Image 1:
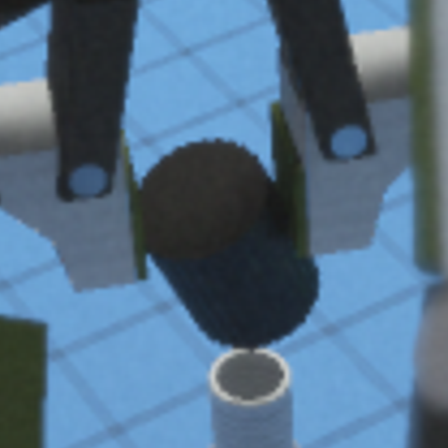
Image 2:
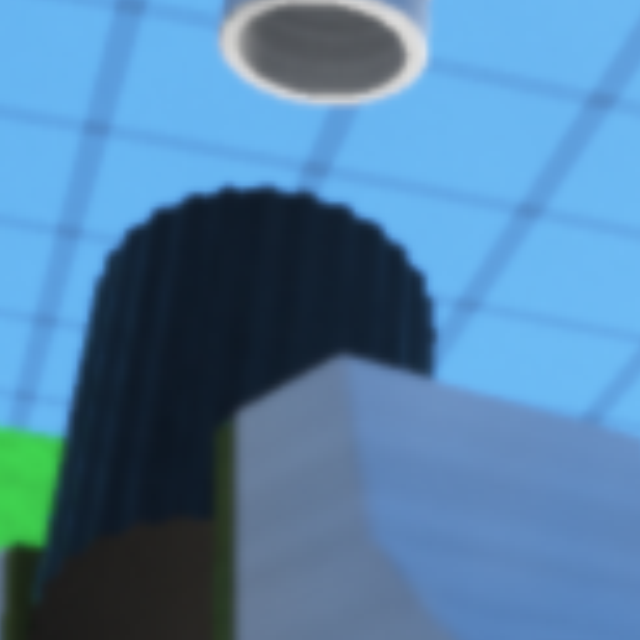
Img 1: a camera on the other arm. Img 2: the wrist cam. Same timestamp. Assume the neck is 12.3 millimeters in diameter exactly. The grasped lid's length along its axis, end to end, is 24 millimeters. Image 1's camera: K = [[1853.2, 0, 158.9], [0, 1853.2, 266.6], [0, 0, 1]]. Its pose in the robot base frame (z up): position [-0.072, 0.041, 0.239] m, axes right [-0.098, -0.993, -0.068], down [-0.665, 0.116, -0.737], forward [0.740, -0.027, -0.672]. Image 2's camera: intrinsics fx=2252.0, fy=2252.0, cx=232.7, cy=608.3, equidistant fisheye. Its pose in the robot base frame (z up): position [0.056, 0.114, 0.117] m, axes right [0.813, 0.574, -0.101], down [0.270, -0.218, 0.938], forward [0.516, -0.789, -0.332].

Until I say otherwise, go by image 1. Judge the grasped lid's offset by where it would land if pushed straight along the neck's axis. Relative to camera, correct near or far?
Far
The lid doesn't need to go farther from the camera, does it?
Yes, it does.
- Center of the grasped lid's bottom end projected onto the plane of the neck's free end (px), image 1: [259, 380]
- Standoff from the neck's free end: 17.9 mm
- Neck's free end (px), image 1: [249, 375]
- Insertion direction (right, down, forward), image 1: [0.07, 0.74, 0.67]
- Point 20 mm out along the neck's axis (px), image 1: [244, 275]
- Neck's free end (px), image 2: [321, 50]
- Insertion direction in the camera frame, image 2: [0.10, -0.94, 0.33]
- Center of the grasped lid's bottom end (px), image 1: [255, 291]
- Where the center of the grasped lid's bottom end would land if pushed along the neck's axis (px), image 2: [292, 51]
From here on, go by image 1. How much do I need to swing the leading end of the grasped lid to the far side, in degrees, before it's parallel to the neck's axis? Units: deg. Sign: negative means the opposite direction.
-15
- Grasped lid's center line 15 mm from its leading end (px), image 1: [221, 235]
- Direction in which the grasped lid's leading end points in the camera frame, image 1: [0.35, 0.51, 0.79]
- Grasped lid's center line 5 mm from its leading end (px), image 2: [256, 381]
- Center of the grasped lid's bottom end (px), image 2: [263, 320]
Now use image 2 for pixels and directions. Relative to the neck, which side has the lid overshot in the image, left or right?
Left
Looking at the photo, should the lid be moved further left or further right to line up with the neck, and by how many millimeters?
Further right, 1.7 mm
